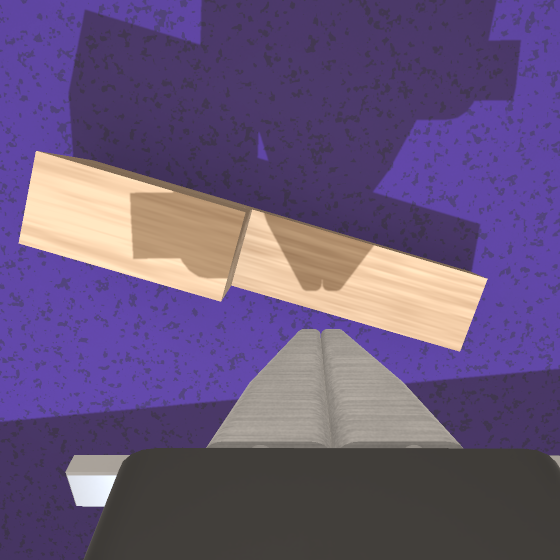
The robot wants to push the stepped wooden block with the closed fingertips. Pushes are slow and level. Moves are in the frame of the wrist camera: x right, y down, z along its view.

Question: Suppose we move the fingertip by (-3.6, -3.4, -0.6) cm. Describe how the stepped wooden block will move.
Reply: It slides along with almost no turn.
